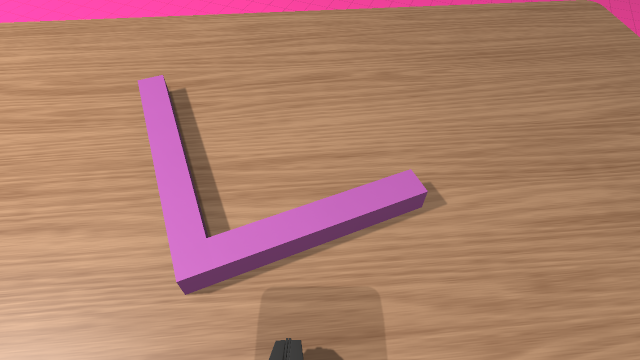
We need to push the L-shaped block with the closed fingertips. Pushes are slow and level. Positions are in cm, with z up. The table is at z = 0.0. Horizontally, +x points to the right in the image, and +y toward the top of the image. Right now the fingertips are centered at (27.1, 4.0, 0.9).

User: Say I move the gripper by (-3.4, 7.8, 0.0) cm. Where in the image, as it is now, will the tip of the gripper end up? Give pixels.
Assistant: (230, 187)

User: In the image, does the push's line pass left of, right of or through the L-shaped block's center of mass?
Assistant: Through it

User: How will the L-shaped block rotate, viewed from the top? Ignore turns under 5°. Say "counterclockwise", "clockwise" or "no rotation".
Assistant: no rotation

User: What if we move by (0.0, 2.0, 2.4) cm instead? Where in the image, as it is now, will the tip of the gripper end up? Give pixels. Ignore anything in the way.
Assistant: (288, 275)
